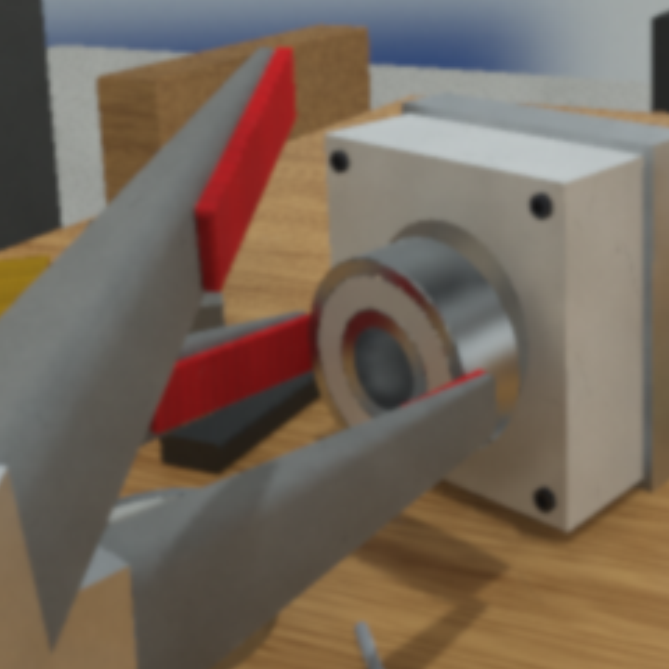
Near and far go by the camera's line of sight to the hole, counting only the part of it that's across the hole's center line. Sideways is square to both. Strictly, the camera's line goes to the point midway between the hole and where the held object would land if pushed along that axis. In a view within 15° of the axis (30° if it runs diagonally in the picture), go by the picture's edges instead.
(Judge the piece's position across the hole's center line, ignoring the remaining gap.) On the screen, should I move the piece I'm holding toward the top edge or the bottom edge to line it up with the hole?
top
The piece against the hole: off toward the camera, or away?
toward the camera
